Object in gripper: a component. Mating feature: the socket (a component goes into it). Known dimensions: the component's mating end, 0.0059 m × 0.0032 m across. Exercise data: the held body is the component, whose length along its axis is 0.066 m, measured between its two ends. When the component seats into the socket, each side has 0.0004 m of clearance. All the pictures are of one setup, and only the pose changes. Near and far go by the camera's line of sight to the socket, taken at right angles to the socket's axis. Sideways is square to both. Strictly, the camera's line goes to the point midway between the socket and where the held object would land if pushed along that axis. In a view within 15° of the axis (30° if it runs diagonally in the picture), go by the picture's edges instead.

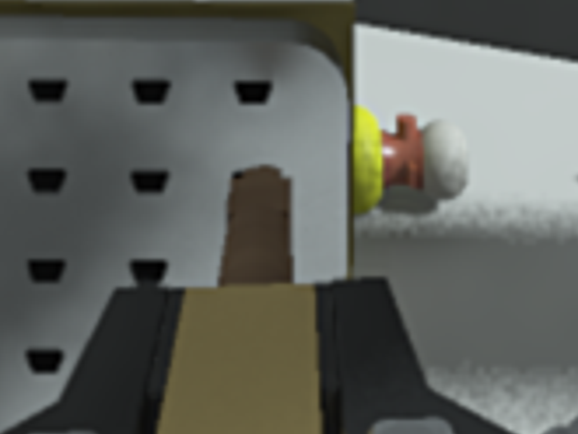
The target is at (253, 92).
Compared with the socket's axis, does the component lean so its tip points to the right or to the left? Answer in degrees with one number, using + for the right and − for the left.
0.0

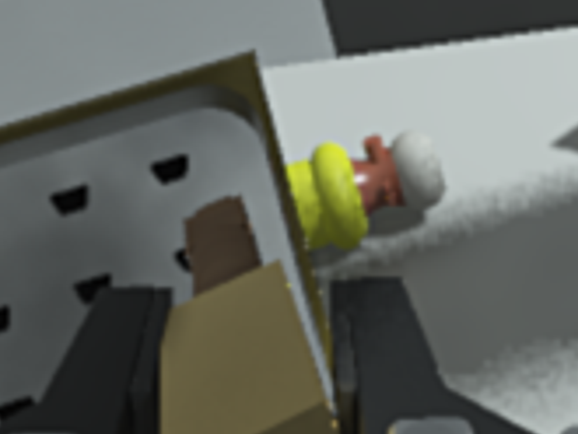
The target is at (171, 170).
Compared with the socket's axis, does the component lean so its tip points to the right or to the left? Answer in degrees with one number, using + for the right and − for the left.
-4.3

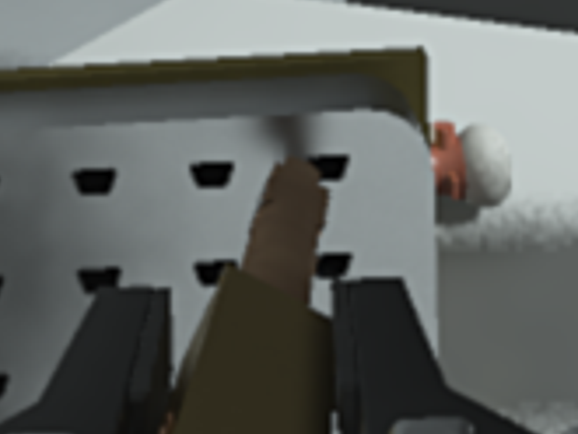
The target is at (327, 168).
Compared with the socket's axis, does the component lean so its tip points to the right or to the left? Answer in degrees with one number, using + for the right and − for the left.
9.3

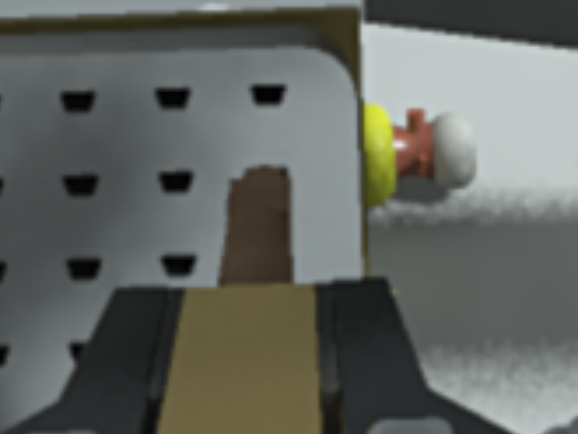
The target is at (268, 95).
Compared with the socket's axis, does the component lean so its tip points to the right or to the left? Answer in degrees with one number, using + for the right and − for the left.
0.0

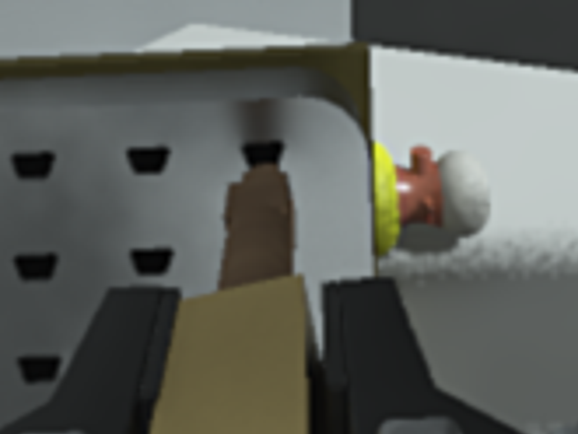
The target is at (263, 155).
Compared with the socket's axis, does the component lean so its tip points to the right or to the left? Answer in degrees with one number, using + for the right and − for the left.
1.2

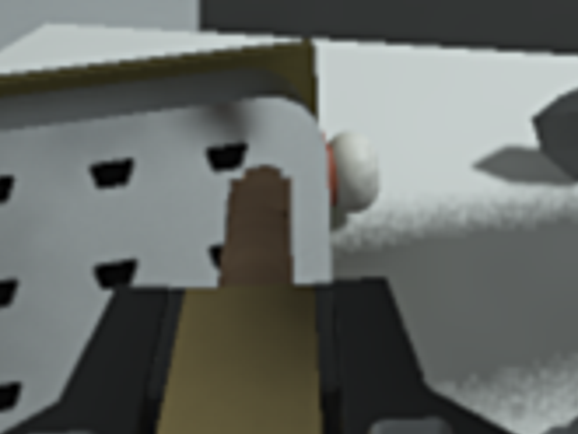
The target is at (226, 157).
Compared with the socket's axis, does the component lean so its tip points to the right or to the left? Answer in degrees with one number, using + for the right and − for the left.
12.2

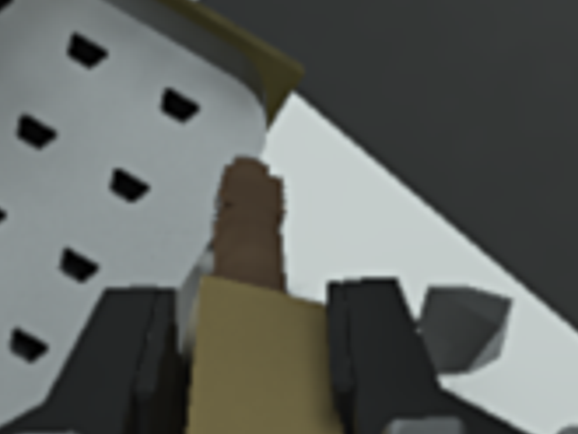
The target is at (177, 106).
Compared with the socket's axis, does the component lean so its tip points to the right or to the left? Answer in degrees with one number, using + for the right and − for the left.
0.0

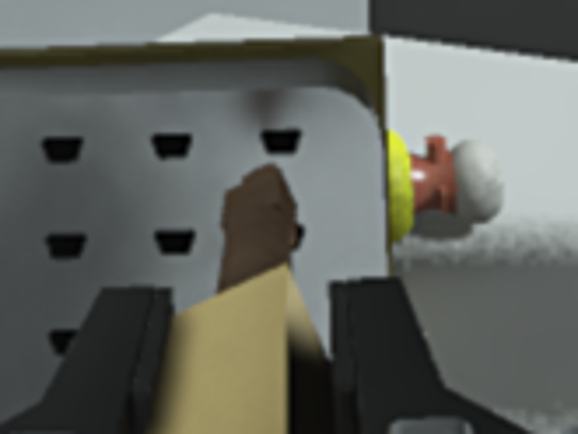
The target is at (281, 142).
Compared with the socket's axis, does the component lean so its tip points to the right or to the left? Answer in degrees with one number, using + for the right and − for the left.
0.0
